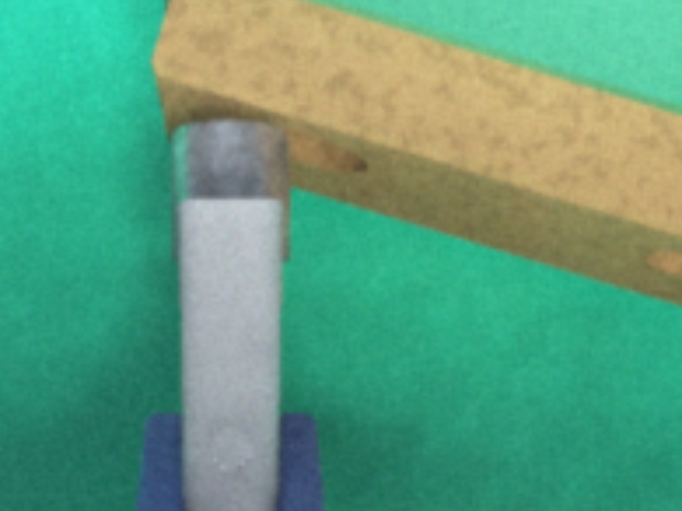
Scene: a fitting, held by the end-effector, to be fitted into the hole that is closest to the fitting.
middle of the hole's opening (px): [307, 149]
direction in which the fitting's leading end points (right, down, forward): [0.00, -1.00, -0.01]
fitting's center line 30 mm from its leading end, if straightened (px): [133, 453]
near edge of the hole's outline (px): [313, 136]
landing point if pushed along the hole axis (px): [236, 116]

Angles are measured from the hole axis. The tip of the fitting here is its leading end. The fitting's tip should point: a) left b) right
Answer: b
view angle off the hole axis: 77 deg
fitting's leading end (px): [230, 134]

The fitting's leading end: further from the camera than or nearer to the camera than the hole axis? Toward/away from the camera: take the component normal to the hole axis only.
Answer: nearer

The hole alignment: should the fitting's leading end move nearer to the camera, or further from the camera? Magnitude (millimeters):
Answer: further, 4.0 mm
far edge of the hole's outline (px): [301, 162]
